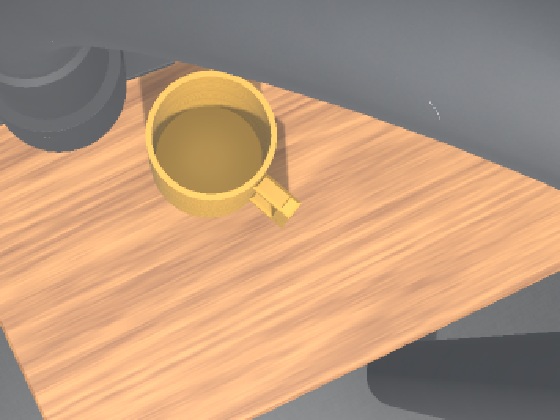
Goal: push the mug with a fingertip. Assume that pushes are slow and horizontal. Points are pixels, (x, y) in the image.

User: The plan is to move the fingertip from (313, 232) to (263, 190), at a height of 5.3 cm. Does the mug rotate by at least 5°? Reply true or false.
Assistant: false
